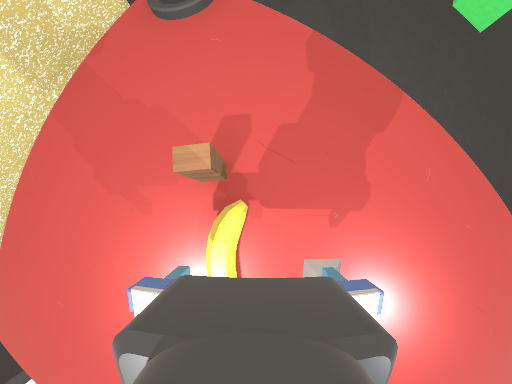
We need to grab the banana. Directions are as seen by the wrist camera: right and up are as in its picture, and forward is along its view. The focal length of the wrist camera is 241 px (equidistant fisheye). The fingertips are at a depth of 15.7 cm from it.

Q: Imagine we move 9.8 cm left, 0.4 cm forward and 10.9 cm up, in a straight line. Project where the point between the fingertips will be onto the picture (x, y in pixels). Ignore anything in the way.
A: [126, 124]

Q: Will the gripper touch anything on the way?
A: Yes

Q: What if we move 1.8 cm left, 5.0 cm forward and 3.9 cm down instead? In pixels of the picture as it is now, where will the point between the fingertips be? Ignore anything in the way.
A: [236, 296]

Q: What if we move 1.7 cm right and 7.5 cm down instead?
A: [277, 360]

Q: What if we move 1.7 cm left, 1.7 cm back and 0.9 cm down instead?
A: [228, 298]

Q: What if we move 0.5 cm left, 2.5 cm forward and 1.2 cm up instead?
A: [249, 250]

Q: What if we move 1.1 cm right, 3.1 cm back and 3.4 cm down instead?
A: [274, 343]

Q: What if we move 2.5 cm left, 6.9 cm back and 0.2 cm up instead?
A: [196, 326]

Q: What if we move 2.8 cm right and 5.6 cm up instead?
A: [298, 194]

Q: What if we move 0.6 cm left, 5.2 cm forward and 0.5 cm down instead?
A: [248, 261]
